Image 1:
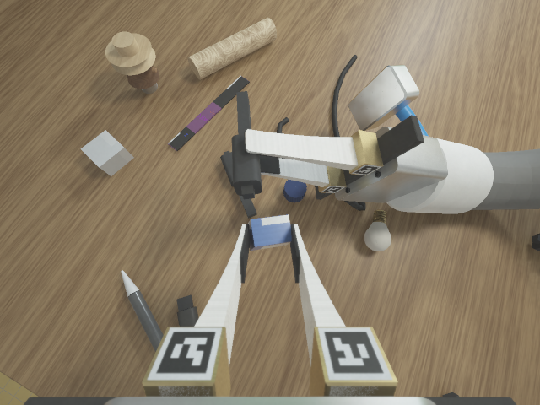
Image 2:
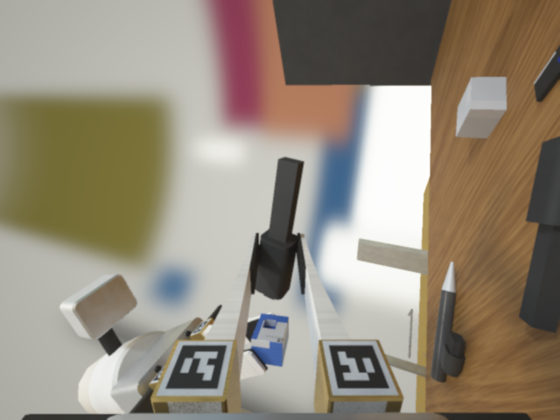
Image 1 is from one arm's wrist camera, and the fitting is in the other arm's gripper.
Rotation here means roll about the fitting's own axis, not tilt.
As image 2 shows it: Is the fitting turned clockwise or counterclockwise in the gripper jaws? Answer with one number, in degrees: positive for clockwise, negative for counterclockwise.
27
